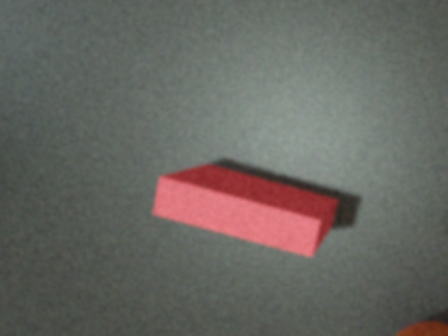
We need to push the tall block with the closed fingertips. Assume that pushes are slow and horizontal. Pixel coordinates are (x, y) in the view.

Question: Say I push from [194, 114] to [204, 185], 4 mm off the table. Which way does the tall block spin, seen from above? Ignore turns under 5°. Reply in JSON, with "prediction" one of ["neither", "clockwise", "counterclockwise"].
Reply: {"prediction": "counterclockwise"}
